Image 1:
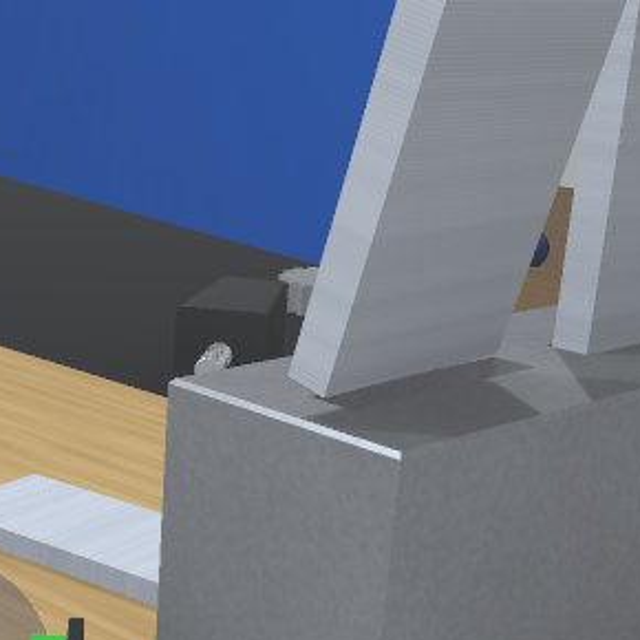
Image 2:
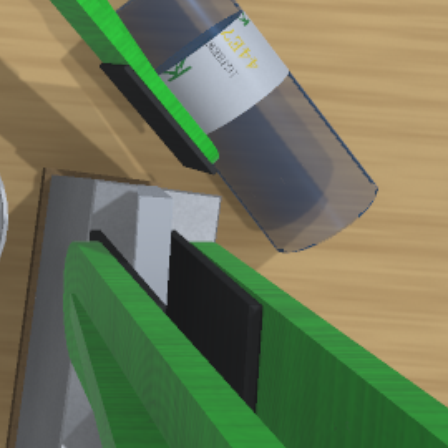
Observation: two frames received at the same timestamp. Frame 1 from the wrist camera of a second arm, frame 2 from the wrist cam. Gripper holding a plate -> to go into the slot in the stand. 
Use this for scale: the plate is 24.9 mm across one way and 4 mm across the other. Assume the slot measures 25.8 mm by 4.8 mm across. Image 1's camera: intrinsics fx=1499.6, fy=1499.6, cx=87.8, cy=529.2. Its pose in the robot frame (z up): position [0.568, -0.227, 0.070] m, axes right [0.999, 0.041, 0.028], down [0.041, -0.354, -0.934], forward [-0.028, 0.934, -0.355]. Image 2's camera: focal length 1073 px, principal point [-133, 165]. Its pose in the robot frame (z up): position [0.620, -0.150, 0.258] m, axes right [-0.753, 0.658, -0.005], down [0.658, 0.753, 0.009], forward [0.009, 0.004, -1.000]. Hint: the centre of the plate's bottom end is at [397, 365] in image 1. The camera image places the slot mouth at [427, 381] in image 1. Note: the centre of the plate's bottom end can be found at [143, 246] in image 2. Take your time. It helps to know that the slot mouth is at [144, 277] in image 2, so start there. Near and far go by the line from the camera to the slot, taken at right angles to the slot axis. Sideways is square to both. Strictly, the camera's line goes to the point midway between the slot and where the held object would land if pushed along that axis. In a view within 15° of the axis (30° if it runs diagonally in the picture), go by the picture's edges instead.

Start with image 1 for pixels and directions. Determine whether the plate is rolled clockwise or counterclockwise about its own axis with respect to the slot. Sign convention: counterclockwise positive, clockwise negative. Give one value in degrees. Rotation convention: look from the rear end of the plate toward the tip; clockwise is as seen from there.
4
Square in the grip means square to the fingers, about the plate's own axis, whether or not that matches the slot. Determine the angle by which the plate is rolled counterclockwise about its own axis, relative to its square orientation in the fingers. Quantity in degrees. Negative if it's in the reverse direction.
-4
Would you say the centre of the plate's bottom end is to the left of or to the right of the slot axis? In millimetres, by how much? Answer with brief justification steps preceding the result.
Tip at [397, 365], slot at [427, 381]
Gap along the axis ≈ 2.8 mm
Pushed straight in, it lands at [394, 396]
Its miss has a component of 31.5 px left
Scale that way ≈ 11.52 px/mm
Offset = 31.5 / 11.52 = 2.7 mm
So: 2.7 mm left
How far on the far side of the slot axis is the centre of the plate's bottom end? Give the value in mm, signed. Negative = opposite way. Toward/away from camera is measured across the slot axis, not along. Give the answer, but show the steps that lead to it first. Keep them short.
Image 1: tip at [397, 365], slot at [427, 381]
Image 2: tip at [143, 246], slot at [144, 277]
Let g be the gap along the axis, d the offset away from image 1's camera, and s the offset to the right in image 1
s ≈ -2.7 mm
In image 1 it looks 1.1 mm out along the axis: 0.97 g + 0.25 d = 1.1
In image 2 it looks -2.7 mm out along the axis: 0.27 g + 0.78 d - 0.56 s = -2.7
Solving: g = 2.8 mm, d = -6.4 mm
So: -6.4
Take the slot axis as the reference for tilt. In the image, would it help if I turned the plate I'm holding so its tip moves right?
Yes
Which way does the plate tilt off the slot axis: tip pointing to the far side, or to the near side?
far side
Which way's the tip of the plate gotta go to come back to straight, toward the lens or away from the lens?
Toward
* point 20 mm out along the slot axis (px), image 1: [452, 154]
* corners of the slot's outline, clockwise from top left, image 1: [309, 396], [493, 356], [535, 367], [351, 410]
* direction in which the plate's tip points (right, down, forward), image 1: [-0.19, 0.84, 0.51]
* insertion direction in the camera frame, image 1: [-0.03, 0.93, 0.36]
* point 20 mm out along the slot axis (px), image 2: [171, 289]
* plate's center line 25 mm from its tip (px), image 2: [144, 255]
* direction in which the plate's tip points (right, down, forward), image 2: [0.24, 0.00, 0.97]
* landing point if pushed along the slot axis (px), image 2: [140, 245]
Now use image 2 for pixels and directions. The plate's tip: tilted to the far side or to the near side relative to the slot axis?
far side
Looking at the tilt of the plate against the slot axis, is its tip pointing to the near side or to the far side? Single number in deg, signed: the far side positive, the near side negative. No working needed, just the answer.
13
